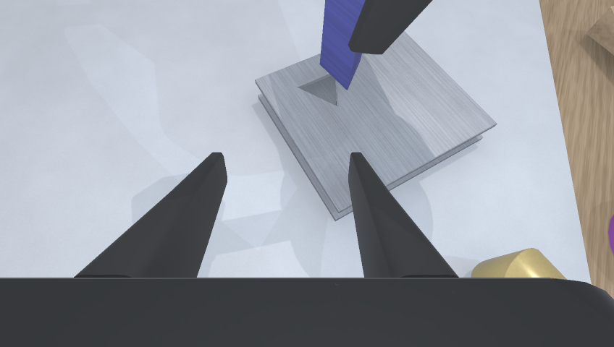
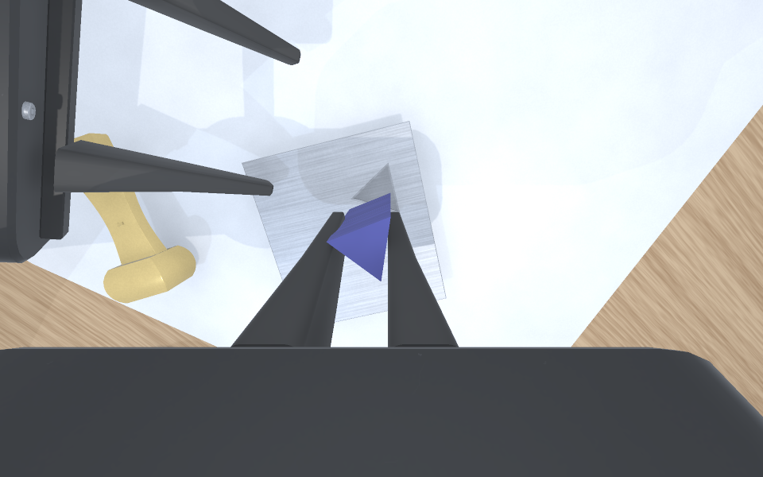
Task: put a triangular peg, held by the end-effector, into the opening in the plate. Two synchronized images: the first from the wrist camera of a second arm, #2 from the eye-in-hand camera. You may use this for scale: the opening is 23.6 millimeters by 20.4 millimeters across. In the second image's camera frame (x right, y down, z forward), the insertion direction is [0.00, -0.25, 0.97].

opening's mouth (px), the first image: [323, 86]
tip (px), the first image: [342, 71]
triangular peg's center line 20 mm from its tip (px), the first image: [348, 38]
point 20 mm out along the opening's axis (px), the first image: [326, 57]
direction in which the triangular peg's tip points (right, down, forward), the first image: [-0.03, 0.42, 0.91]
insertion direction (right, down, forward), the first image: [-0.02, 0.43, 0.90]
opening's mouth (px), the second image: [379, 192]
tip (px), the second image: [374, 212]
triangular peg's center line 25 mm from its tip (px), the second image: [371, 224]
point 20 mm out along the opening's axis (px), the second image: [378, 197]
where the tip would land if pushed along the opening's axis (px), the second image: [375, 209]
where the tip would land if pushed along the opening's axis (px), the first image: [339, 86]
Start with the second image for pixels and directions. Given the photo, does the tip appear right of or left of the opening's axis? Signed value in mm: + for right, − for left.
-2
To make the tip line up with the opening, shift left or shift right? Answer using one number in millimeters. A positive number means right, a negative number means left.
2
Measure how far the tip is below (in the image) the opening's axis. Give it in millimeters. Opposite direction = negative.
9
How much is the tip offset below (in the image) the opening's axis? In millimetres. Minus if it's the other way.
9
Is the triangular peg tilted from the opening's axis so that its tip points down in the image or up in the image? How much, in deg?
0°
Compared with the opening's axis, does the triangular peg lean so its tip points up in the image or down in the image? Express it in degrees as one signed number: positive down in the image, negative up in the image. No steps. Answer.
0
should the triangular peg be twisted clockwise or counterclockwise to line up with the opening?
counterclockwise
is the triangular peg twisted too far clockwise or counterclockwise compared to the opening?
clockwise
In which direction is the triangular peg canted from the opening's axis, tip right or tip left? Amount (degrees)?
0°
